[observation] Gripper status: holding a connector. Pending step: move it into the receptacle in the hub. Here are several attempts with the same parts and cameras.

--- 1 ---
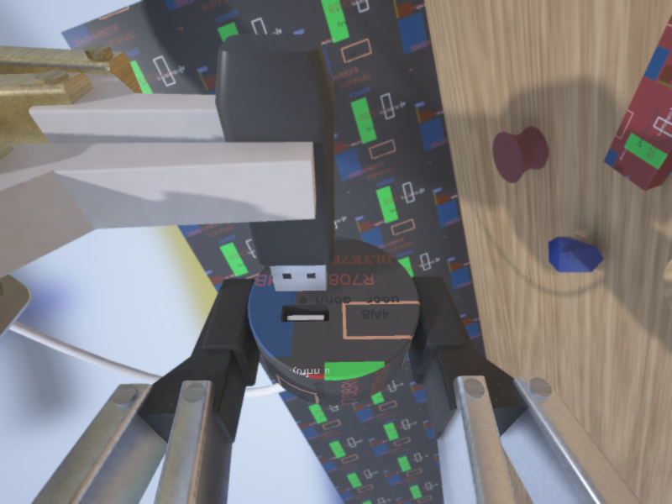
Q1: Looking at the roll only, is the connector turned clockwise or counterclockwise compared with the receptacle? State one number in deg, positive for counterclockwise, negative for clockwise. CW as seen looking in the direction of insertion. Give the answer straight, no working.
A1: 0
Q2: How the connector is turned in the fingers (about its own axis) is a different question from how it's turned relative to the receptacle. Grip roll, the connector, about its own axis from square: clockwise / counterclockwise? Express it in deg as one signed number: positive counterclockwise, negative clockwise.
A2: 0
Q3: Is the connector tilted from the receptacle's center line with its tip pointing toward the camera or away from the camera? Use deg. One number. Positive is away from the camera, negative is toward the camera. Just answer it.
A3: 0
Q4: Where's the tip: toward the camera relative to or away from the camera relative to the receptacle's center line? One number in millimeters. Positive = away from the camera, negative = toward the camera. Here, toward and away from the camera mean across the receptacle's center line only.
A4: 0
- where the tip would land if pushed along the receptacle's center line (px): (305, 313)
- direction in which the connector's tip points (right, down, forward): [-0.01, 0.69, 0.73]

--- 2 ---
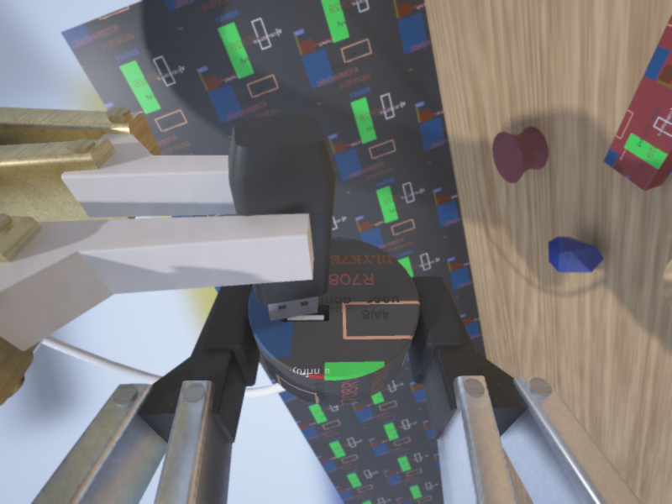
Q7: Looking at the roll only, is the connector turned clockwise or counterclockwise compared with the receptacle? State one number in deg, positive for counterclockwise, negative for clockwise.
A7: 12
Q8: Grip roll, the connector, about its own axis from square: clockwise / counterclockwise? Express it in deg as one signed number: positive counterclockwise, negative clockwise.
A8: 13
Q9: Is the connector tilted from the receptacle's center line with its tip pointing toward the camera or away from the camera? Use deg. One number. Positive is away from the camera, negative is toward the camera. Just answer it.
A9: 4
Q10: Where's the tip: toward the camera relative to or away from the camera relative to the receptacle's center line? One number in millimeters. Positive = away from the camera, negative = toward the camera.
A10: 0
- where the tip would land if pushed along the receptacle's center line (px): (294, 316)
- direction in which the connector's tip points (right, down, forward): [-0.07, 0.64, 0.76]

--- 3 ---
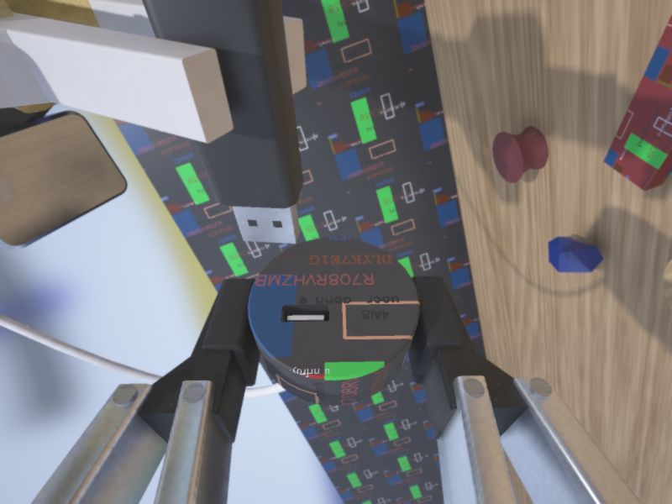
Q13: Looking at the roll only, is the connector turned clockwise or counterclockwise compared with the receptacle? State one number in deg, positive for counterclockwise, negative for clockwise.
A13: -7
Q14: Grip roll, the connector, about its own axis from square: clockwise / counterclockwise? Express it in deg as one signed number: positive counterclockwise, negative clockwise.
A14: 23
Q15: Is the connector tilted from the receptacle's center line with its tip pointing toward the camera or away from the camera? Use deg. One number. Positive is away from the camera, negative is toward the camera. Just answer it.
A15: 0
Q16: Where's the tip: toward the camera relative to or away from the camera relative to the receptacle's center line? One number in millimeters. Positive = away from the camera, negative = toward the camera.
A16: 7
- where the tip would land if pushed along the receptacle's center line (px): (284, 296)
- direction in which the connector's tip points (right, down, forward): [0.02, 0.69, 0.73]

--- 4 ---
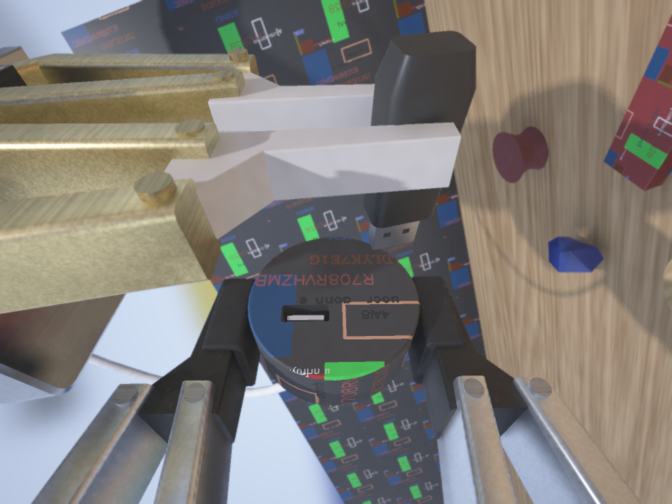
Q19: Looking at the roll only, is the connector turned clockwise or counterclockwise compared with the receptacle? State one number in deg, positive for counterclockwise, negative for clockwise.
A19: 14
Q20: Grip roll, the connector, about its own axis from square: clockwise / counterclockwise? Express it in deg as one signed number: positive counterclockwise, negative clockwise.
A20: 14
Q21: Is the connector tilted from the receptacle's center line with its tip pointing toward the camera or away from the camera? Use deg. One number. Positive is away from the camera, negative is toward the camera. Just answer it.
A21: 7
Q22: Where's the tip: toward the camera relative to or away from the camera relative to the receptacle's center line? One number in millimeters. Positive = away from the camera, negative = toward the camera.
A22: 19
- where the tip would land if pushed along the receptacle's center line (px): (386, 264)
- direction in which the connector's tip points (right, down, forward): [-0.01, 0.60, 0.80]

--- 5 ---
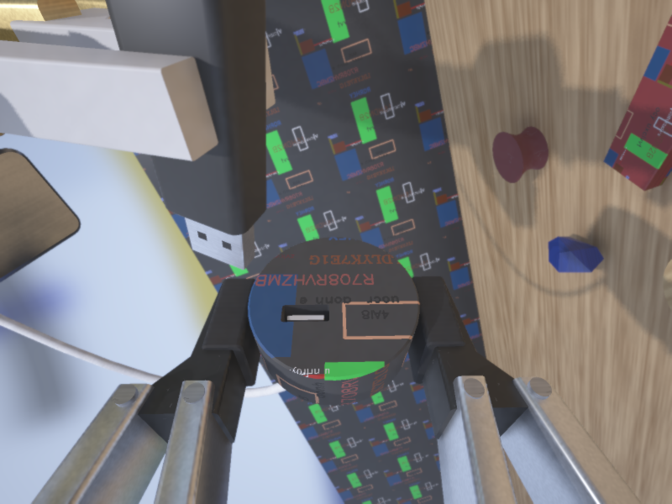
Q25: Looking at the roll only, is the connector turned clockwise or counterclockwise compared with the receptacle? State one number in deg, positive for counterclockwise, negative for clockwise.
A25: -21
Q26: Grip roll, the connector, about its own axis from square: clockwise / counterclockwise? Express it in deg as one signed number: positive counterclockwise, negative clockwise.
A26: 0
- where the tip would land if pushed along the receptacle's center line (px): (247, 317)
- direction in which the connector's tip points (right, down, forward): [-0.16, 0.68, 0.72]

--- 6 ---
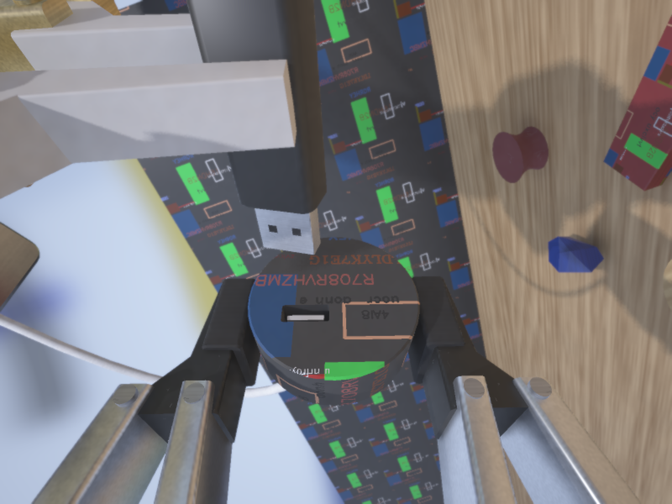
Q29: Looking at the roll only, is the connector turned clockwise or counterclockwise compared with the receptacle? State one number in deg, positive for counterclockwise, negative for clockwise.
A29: -17
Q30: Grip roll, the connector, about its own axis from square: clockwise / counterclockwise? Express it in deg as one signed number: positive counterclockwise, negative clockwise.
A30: -16
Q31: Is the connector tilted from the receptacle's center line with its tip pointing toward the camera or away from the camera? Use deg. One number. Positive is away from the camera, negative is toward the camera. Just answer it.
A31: -8
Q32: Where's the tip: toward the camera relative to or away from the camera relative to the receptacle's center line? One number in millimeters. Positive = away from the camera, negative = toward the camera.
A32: 4
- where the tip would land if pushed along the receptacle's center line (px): (300, 302)
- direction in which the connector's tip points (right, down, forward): [0.04, 0.77, 0.63]
